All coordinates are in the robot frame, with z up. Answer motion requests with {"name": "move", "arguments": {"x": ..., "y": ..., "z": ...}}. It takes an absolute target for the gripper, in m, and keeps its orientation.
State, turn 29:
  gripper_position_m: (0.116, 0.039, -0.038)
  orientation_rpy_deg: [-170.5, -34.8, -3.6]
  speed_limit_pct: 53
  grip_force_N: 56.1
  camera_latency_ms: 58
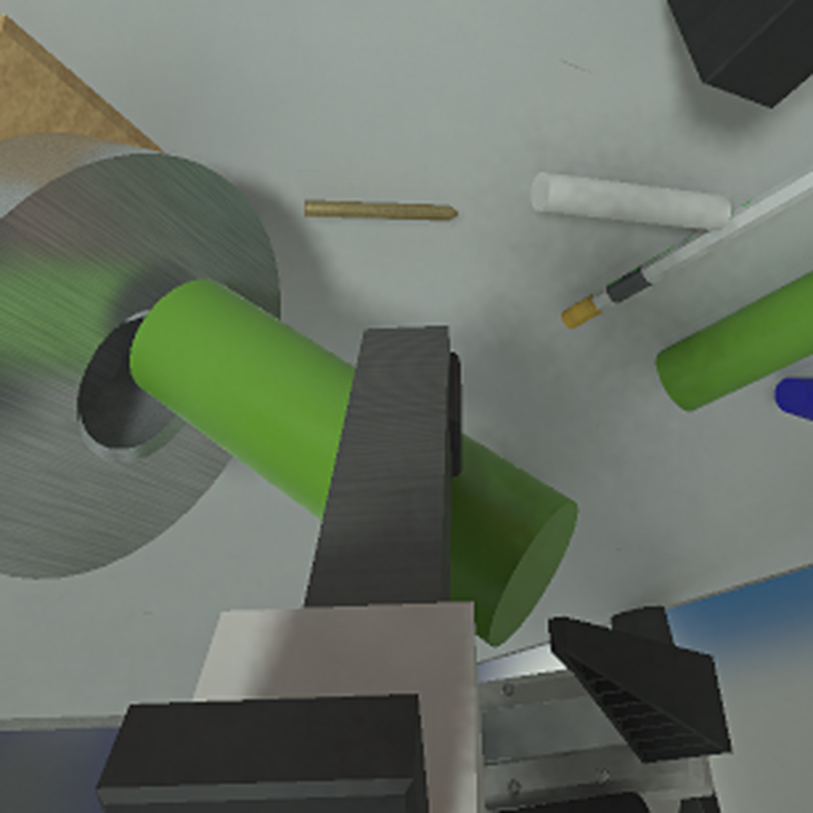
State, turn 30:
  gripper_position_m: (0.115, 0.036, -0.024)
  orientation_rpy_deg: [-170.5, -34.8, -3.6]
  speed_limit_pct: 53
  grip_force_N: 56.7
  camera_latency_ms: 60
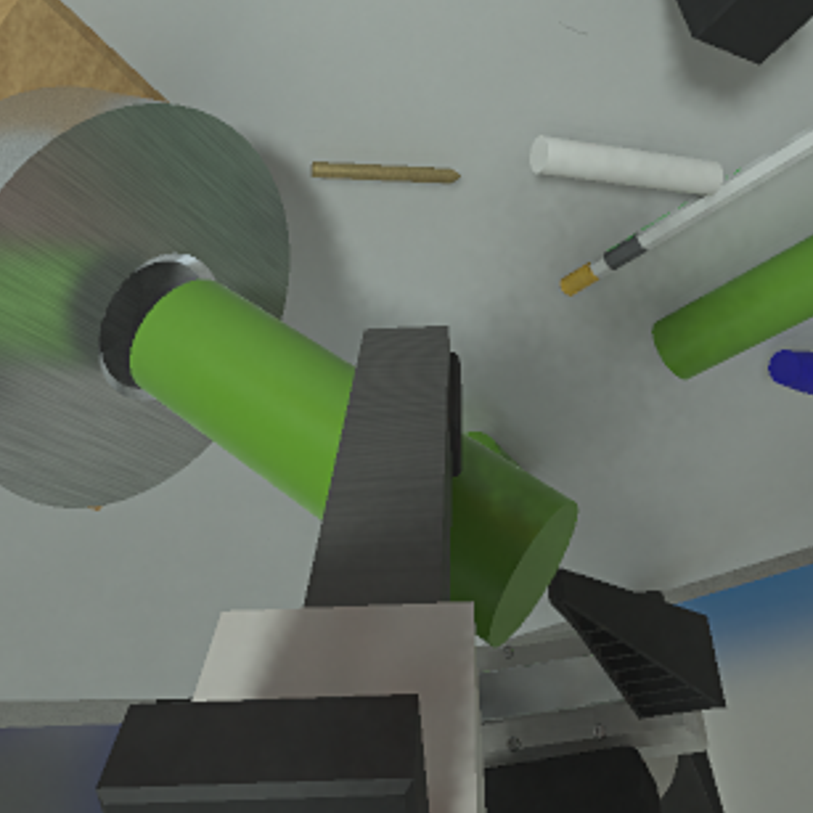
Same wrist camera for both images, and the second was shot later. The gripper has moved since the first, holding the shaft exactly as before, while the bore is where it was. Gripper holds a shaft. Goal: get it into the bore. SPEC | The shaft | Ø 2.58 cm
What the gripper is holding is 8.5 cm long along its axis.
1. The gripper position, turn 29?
(0.116, 0.039, -0.038)
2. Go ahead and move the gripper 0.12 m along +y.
{"name": "move", "arguments": {"x": 0.115, "y": 0.156, "z": -0.024}}
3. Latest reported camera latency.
60 ms
